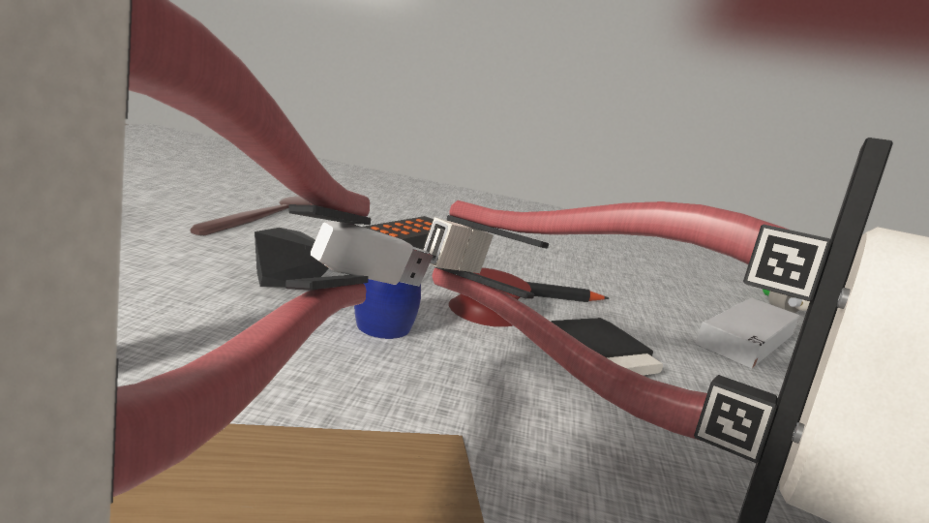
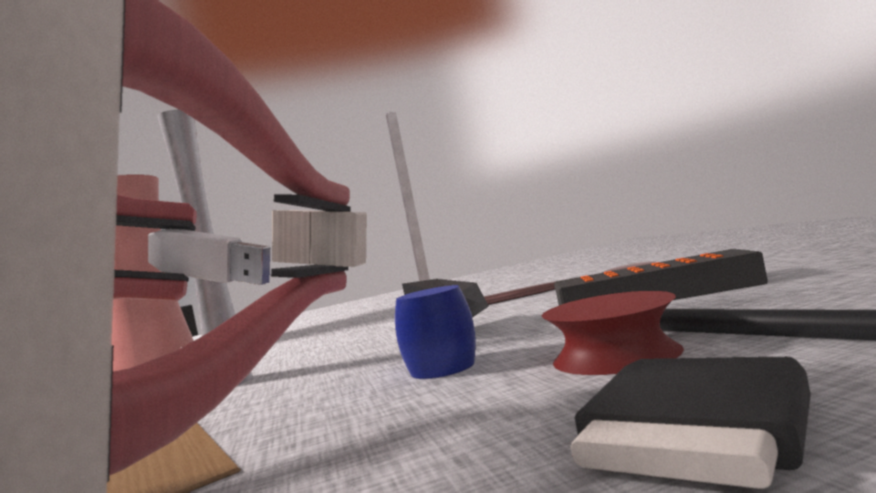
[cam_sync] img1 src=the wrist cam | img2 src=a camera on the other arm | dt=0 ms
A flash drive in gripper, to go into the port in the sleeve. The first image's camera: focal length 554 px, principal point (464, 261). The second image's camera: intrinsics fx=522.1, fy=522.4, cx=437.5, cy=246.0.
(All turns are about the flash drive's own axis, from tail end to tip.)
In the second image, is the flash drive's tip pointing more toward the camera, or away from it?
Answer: toward
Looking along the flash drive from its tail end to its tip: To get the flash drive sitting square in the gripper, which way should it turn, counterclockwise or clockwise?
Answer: counterclockwise
